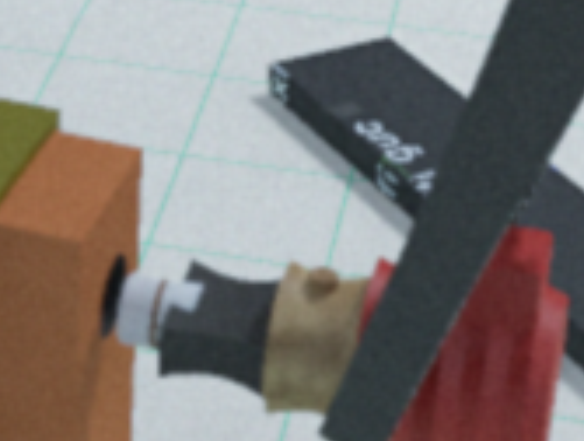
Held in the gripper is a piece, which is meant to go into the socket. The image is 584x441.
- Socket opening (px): (113, 295)
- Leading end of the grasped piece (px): (126, 307)
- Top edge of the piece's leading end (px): (132, 274)
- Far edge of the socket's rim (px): (122, 297)
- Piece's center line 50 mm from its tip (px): (505, 379)
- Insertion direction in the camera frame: [-0.94, -0.15, 0.31]
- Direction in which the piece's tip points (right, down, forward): [-0.95, -0.13, 0.27]
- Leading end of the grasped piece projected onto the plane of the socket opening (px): (105, 303)
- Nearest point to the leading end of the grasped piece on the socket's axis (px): (134, 300)
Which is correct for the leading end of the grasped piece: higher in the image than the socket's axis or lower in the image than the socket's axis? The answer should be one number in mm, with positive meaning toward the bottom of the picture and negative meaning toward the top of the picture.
1
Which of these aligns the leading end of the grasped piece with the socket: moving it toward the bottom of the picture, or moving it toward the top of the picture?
Up
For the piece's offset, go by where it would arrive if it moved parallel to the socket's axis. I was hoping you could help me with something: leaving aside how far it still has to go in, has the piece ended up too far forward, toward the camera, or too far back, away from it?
forward
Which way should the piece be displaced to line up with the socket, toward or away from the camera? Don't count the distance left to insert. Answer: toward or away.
away
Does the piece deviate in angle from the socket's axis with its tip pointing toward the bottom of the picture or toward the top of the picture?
Down
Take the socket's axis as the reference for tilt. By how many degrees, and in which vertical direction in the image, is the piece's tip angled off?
2° down
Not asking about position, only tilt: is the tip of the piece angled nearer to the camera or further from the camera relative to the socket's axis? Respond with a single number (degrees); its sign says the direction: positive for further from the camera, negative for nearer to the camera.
-2
